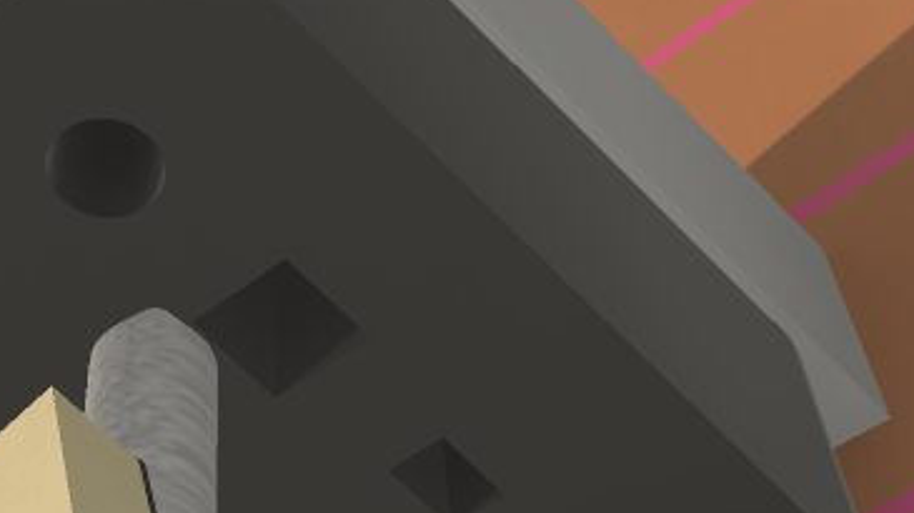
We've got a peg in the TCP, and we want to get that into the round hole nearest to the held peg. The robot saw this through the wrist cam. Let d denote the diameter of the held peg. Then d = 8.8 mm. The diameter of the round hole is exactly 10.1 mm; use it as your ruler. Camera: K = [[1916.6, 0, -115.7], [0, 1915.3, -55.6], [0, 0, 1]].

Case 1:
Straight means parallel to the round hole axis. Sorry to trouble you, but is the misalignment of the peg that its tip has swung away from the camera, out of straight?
Yes
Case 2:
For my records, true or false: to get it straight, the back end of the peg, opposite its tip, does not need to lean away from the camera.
False
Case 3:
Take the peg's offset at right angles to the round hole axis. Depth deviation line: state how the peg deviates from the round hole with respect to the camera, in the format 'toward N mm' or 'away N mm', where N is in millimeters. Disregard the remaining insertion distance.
toward 5 mm
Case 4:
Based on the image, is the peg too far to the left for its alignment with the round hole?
No
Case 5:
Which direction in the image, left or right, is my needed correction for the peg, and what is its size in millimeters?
Left, 5 mm
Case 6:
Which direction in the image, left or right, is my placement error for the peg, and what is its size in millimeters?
Right, 5 mm
